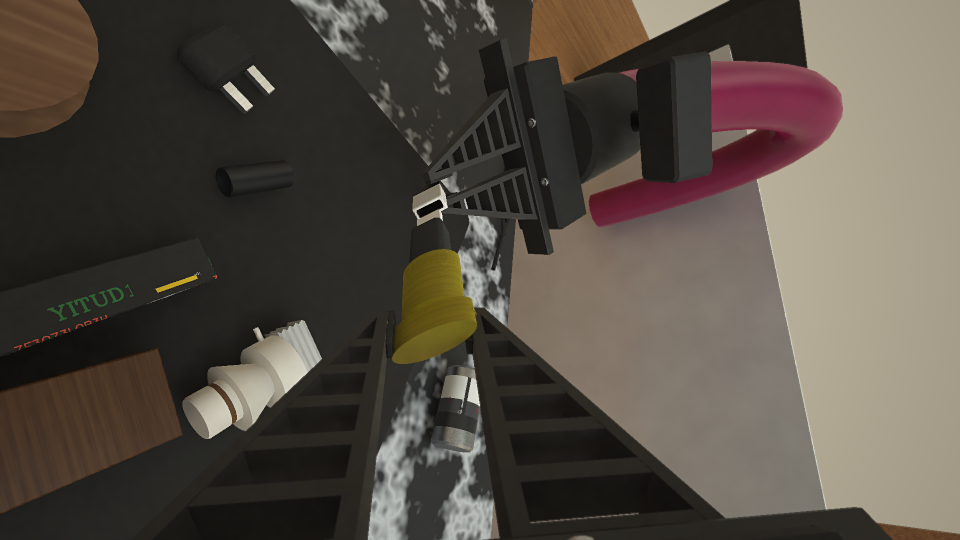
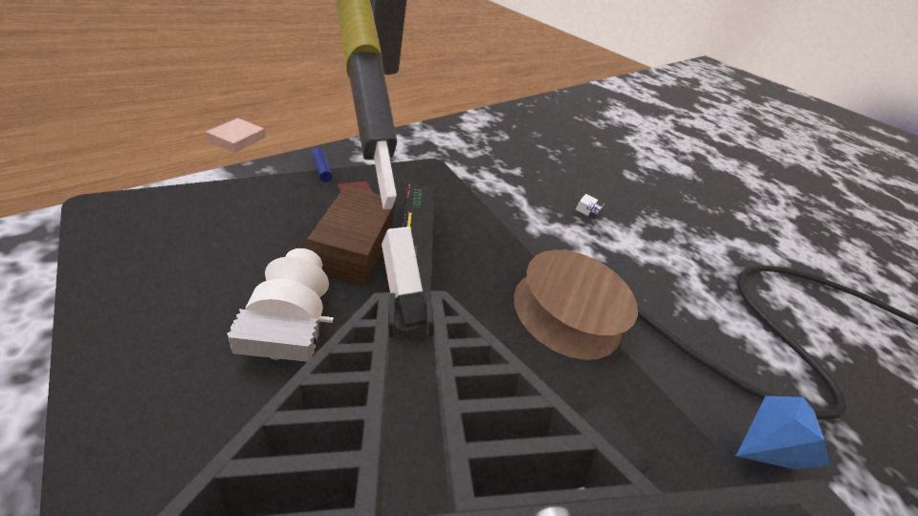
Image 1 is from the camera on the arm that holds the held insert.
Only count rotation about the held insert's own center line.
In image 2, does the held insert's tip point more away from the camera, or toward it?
Toward
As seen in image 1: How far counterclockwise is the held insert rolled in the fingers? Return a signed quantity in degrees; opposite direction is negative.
27
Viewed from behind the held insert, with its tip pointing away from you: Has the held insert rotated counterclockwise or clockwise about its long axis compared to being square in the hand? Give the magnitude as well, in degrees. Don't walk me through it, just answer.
Counterclockwise, 27°
